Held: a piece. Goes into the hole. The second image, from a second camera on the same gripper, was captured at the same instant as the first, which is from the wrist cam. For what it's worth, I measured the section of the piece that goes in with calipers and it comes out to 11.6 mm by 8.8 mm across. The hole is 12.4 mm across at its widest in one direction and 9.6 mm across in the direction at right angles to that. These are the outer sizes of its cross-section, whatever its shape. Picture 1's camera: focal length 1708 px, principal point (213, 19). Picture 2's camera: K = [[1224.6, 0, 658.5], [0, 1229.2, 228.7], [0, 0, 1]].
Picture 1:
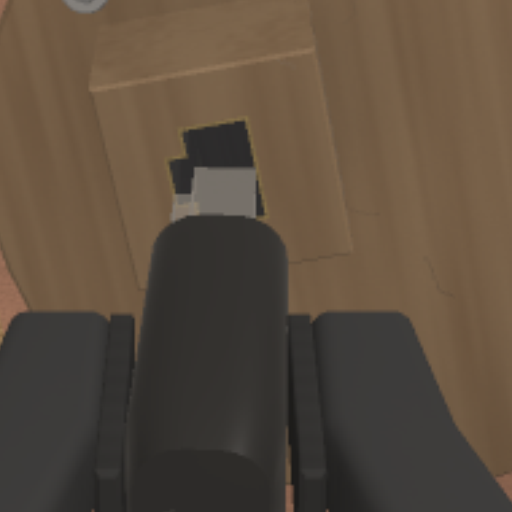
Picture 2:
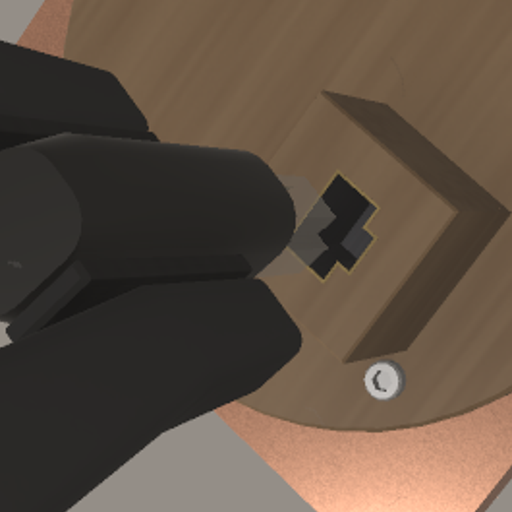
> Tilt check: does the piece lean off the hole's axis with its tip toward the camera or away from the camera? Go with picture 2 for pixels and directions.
away
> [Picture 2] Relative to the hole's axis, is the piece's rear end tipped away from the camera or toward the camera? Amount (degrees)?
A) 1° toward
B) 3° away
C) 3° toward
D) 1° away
C
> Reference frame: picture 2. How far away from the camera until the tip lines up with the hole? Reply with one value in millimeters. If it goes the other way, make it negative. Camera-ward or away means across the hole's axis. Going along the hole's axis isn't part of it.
-0.2
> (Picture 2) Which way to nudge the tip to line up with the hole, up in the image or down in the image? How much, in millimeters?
0.0 mm
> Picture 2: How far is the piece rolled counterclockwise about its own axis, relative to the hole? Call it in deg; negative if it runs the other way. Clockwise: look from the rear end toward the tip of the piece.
-11
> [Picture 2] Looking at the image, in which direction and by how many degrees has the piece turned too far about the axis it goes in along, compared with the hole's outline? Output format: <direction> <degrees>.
clockwise 11
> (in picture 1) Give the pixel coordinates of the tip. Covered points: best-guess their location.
(225, 214)
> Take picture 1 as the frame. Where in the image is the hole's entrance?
(223, 173)
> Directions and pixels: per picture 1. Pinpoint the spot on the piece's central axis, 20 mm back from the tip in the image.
(217, 316)
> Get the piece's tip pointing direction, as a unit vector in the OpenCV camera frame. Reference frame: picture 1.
[0.05, -0.39, 0.92]
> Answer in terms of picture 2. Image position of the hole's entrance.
(330, 226)
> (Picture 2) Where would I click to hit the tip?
(288, 226)
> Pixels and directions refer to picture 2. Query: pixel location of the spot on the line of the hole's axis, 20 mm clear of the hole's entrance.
(245, 226)
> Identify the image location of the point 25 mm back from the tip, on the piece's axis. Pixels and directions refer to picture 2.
(174, 228)
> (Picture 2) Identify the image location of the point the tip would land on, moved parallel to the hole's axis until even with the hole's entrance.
(329, 226)
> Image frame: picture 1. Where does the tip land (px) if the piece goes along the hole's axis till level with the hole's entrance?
(224, 172)
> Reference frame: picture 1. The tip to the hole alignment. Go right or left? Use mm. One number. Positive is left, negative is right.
0.1
